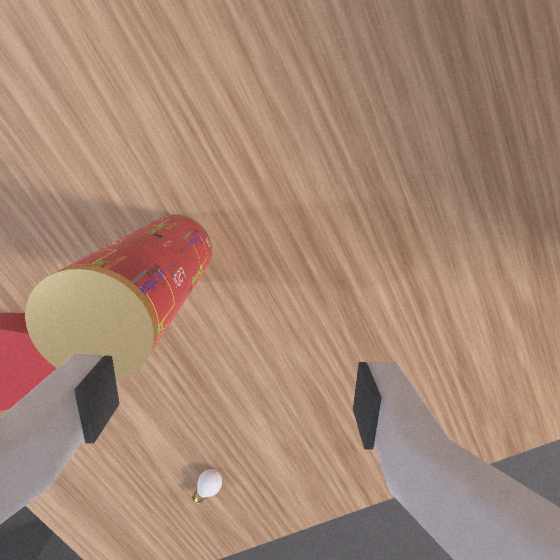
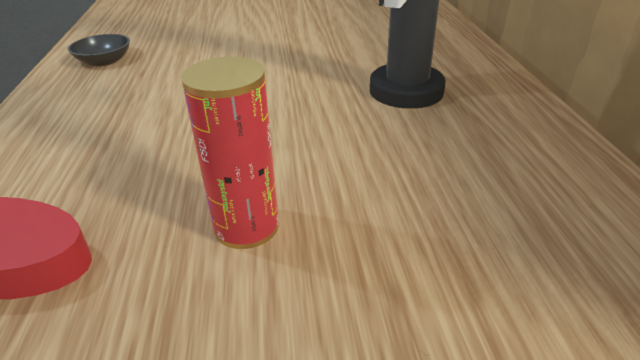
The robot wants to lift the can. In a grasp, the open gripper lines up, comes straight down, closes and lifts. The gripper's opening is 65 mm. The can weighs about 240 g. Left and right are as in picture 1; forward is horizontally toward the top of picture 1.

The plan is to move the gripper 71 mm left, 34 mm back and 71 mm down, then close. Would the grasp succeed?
No.

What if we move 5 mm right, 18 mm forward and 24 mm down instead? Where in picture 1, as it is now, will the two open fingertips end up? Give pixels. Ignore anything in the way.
(155, 287) and (358, 292)

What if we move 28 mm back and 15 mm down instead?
(150, 421) and (339, 425)

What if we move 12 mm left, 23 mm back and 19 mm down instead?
(116, 404) and (303, 408)

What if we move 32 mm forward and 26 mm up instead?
(17, 317) and (400, 327)
